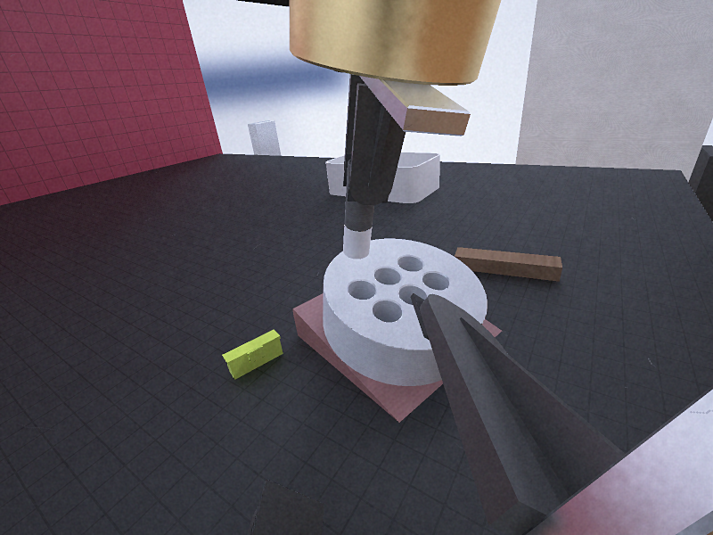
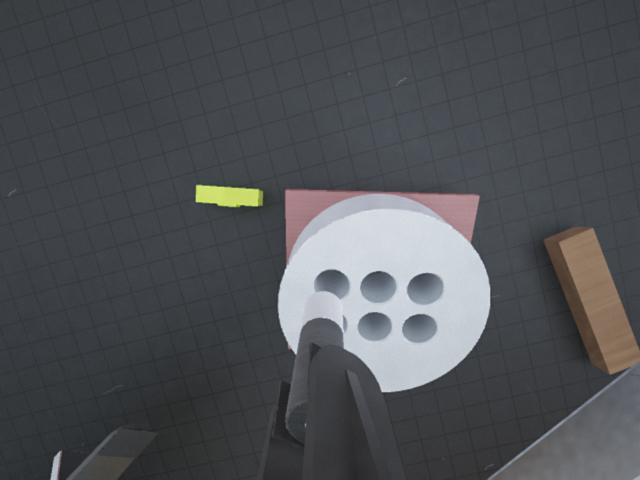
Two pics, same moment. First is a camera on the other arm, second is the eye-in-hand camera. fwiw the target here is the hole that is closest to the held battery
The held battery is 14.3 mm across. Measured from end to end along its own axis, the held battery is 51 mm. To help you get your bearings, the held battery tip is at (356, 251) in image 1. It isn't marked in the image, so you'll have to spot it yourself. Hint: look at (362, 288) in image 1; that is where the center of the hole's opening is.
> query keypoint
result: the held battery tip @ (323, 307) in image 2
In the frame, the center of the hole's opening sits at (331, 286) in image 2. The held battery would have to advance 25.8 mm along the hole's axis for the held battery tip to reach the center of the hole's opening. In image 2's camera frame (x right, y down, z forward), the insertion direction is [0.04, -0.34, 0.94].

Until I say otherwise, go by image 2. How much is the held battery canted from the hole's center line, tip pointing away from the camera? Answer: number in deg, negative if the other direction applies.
0
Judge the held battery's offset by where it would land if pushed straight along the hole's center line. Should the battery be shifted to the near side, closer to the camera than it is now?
No
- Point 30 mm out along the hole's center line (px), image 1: (366, 247)
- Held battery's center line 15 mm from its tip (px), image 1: (358, 228)
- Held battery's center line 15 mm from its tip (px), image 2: (321, 331)
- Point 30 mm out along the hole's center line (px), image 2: (331, 324)
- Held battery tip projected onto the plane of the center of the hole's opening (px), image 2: (325, 277)
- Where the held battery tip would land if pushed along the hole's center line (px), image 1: (353, 286)
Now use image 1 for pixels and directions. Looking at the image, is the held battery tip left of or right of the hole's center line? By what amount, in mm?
5.4 mm left
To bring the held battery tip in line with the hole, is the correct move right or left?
Right
